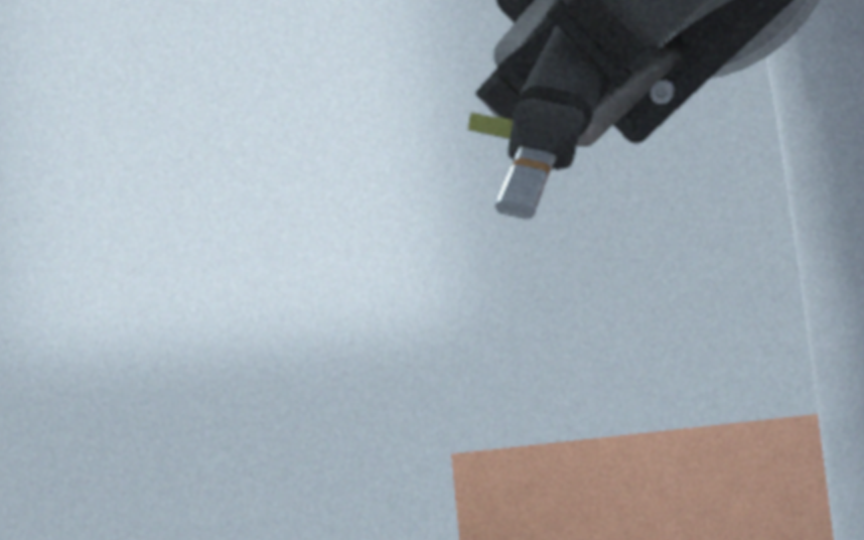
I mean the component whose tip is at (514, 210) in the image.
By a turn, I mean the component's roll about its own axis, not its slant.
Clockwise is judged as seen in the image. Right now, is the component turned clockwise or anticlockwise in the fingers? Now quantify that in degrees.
anticlockwise, 32°
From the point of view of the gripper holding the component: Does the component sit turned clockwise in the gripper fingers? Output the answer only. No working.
yes
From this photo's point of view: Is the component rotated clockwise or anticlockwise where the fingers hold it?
anticlockwise
